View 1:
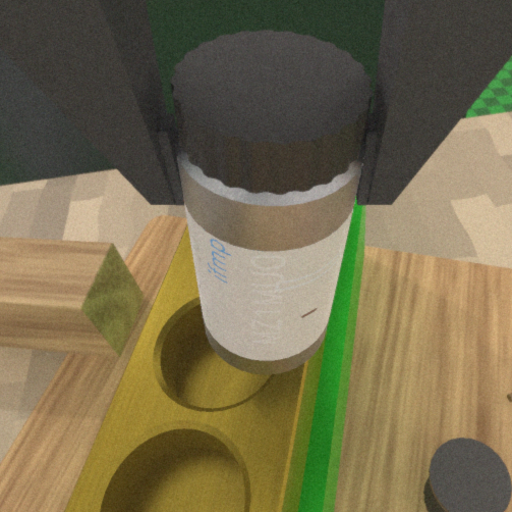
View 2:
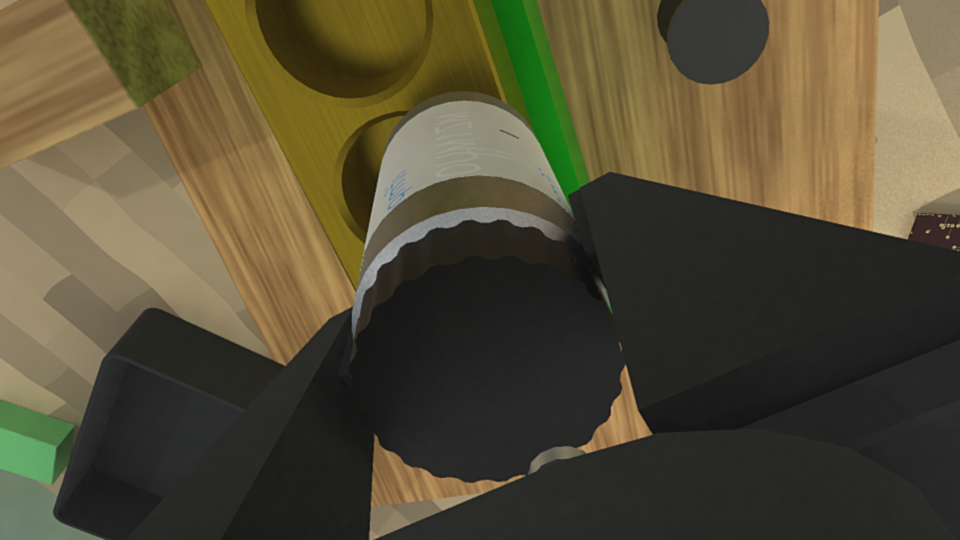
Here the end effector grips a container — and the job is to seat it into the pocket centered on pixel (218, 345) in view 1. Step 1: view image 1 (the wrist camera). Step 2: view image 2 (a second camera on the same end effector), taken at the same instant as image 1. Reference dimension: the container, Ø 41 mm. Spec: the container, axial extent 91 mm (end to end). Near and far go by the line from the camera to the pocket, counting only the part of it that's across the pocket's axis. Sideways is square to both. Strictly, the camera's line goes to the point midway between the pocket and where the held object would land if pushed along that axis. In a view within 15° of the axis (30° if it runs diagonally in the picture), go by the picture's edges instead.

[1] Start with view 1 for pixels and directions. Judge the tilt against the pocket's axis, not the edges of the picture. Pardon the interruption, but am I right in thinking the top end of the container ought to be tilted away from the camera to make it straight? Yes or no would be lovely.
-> Yes
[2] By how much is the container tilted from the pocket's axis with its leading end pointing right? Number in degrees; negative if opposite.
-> -8
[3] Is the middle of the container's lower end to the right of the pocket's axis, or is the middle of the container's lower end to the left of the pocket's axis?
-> right
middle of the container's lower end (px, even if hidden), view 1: (266, 320)
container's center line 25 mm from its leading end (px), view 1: (267, 277)
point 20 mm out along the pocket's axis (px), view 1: (206, 316)
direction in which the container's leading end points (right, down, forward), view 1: [-0.06, 0.64, 0.77]
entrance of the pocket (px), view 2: (415, 192)
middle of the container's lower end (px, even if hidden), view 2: (462, 170)
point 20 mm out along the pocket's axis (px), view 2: (404, 224)
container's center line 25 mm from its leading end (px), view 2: (466, 205)
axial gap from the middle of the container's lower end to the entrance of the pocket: 1.11 cm
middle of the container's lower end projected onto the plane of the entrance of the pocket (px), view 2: (466, 154)
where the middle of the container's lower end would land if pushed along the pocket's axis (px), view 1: (270, 336)
